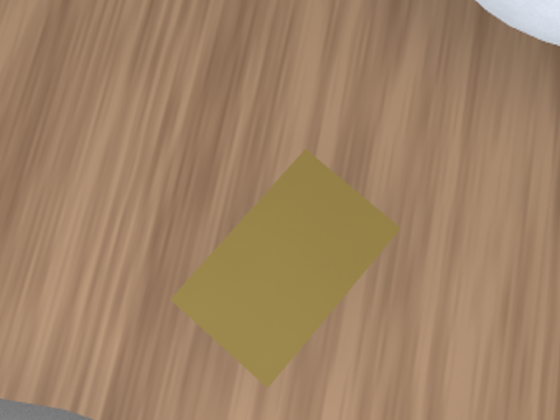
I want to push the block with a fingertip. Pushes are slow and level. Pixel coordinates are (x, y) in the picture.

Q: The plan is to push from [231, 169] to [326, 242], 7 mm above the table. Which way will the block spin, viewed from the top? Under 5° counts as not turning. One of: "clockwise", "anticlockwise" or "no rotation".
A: clockwise
